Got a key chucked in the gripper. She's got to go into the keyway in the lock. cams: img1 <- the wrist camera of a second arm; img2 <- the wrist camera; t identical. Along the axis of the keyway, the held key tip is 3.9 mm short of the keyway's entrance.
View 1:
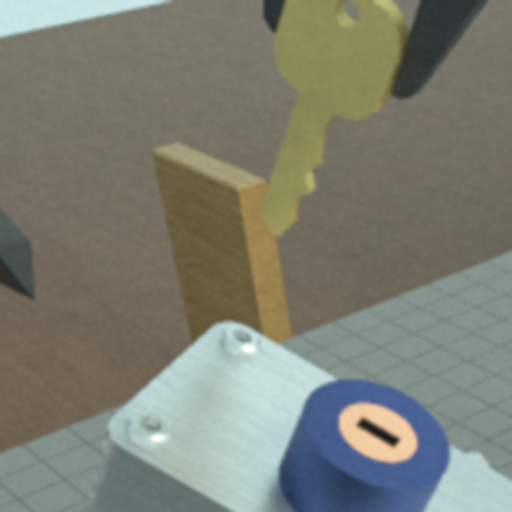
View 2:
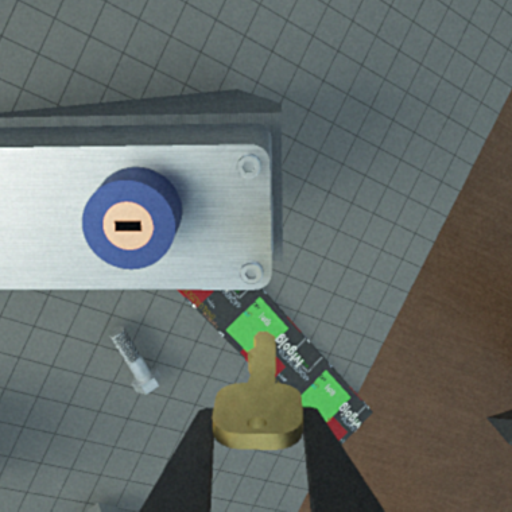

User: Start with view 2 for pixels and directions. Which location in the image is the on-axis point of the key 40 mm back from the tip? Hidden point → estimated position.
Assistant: [257, 429]
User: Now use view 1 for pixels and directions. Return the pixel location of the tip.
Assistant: [277, 230]
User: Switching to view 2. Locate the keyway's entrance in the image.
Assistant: [128, 225]
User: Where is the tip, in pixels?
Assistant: [262, 335]
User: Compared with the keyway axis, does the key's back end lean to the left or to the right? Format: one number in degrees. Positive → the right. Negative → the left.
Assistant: 0
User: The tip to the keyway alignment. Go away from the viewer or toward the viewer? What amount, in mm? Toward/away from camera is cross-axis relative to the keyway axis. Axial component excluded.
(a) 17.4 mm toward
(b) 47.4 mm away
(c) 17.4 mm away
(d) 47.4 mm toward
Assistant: a
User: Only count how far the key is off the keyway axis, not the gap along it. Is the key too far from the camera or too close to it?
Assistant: Too far from the camera, by 17.4 mm.
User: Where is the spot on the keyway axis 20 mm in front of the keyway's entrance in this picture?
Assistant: [110, 255]
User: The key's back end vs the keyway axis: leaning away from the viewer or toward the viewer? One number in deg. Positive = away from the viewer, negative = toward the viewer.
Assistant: 0
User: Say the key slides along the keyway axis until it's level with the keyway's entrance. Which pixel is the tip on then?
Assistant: [263, 328]
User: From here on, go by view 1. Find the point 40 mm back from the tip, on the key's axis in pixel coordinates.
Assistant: [351, 12]
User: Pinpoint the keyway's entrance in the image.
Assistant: [378, 432]
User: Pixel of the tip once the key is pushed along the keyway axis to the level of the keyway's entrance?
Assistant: [270, 248]
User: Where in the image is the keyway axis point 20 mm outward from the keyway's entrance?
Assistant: [423, 334]
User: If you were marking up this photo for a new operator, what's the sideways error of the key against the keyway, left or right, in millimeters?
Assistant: Left, 26.7 mm
